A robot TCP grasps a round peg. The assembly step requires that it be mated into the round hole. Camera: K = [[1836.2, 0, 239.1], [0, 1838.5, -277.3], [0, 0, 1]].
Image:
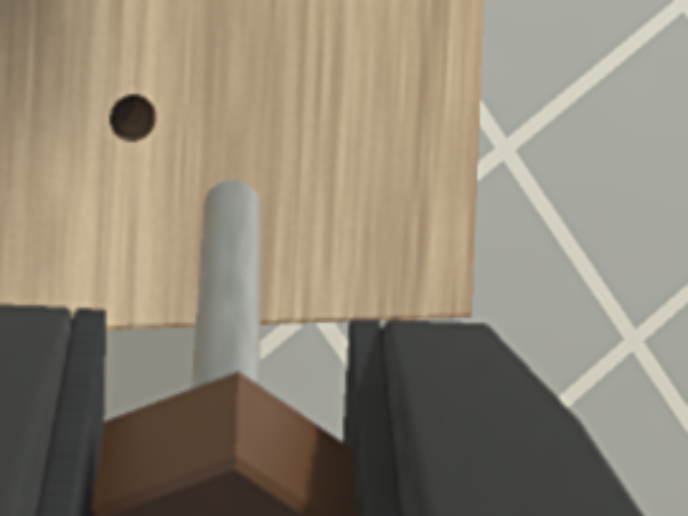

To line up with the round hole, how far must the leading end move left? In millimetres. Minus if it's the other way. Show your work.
Leading end at (232, 206), round hole at (132, 118)
Gap along the axis ≈ 41.9 mm
Pushed straight in, it lands at (132, 118)
Its miss has a component of 0.3 px left
Scale that way ≈ 8.97 px/mm
Offset = 0.3 / 8.97 = 0.0 mm
Answer: 0.0
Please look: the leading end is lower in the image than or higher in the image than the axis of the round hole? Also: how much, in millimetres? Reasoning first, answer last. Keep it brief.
Leading end at (232, 206), round hole at (132, 118)
Gap along the axis ≈ 41.9 mm
Pushed straight in, it lands at (132, 118)
Its miss has a component of 0.6 px down in the image
Scale that way ≈ 9.2 px/mm
Offset = 0.6 / 9.2 = 0.1 mm
Answer: lower, 0.1 mm
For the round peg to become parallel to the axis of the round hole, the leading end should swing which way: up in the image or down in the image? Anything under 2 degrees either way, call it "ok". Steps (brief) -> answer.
Leading end at (232, 206)
30 mm back along its center line: (224, 411)
If it were straight, that would be at (341, 302)
The difference has a component of 108.3 px down in the image
At about 14.11 px/mm, that's 108.3 / 14.11 = 7.7 mm
Its rear end leans asin(7.7 / 30) = 15° that way, so its leading end points up in the image
Answer: down
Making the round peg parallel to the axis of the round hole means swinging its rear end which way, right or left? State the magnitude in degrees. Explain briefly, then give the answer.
Leading end at (232, 206)
30 mm back along its center line: (224, 411)
If it were straight, that would be at (341, 302)
The difference has a component of 108.4 px left
At about 13.44 px/mm, that's 108.4 / 13.44 = 8.1 mm
Its rear end leans asin(8.1 / 30) = 16° that way, so its leading end points right
Answer: right, 16 degrees
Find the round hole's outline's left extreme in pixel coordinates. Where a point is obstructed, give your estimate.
(109, 119)
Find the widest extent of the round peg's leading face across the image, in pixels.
57 px
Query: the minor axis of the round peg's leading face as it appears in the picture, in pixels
52 px
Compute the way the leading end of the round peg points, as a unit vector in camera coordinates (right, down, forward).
[0.01, -0.23, 0.97]
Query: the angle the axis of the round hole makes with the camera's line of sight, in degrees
16 degrees
